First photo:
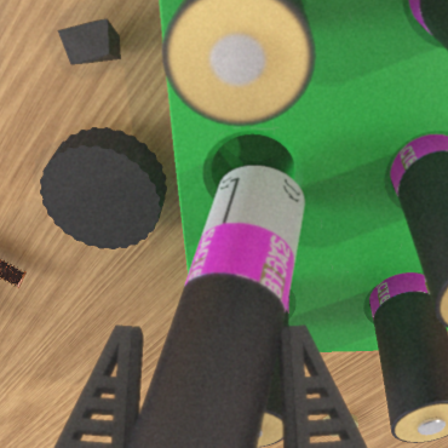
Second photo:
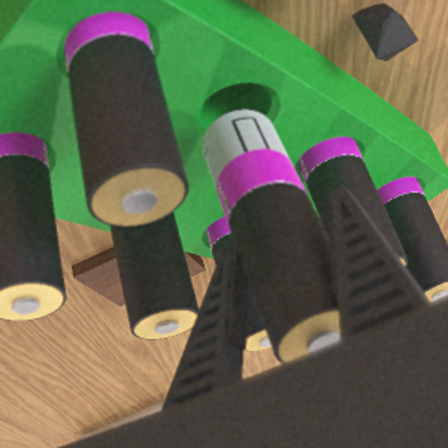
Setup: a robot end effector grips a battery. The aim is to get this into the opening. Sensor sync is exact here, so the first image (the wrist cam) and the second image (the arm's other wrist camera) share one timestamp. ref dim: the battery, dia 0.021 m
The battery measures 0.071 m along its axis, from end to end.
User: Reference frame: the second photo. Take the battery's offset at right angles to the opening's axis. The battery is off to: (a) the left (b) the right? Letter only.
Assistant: a

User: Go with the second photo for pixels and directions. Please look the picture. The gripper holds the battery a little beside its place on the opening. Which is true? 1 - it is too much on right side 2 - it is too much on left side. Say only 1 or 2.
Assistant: 2

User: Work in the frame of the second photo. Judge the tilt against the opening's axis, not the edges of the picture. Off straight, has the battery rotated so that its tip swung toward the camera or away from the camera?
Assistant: Away from the camera
